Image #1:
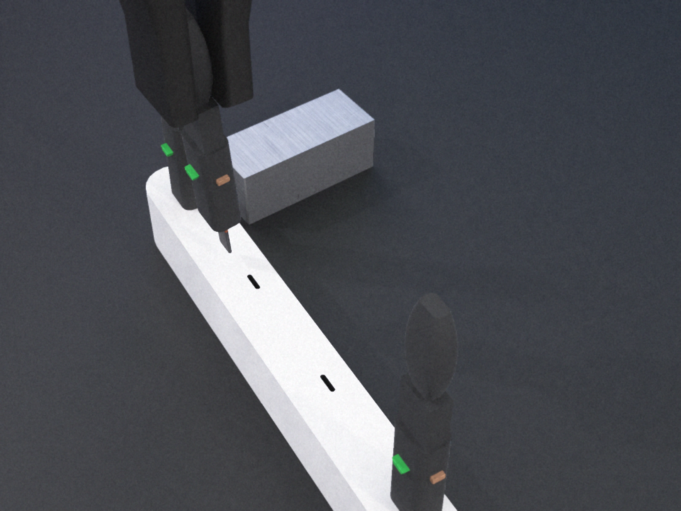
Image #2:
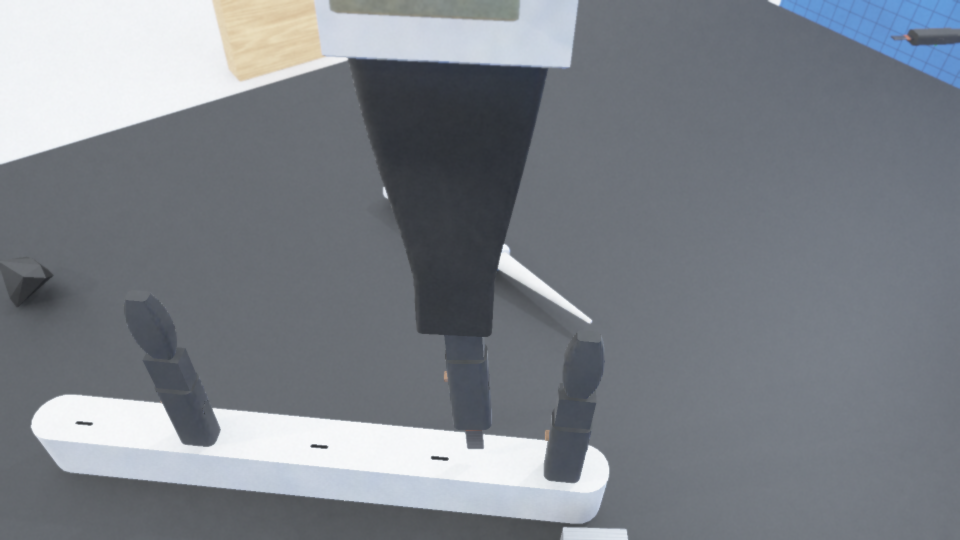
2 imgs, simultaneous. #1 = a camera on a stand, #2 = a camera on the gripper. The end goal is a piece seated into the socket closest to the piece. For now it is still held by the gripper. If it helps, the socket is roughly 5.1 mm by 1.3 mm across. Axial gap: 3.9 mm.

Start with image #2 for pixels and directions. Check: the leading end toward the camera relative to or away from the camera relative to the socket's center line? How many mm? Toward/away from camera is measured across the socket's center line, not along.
Away, 0.7 mm
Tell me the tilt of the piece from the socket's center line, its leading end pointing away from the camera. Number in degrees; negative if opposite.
-6
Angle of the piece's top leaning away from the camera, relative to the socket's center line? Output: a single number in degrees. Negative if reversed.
6
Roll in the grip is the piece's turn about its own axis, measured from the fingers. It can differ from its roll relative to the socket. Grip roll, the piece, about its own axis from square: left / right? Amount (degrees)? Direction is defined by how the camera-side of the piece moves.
0 deg
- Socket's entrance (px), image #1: x=253, y=281
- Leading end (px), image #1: x=225, y=246
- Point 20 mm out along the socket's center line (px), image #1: x=248, y=217
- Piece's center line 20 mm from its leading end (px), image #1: x=214, y=189
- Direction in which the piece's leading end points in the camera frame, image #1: [0.04, 0.60, 0.80]
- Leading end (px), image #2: x=475, y=448
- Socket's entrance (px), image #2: x=439, y=458
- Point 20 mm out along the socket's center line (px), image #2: x=438, y=416
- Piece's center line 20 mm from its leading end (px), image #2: x=470, y=398
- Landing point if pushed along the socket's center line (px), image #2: x=475, y=455
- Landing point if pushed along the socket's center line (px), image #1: x=227, y=258
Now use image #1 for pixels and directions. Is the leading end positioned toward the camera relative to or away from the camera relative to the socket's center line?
Away
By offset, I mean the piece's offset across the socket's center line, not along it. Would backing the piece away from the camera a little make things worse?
Yes
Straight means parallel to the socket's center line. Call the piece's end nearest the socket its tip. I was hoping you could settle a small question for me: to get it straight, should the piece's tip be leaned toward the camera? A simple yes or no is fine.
Yes
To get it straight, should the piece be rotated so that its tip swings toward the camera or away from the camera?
Toward the camera
